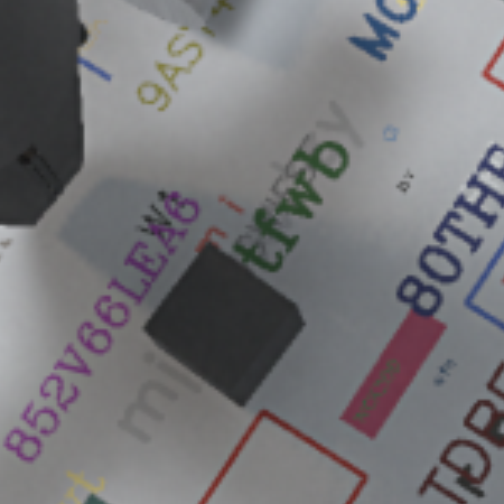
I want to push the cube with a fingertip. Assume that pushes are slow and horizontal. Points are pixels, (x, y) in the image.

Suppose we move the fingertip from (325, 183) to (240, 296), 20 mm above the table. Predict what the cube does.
It slides along with almost no turn.
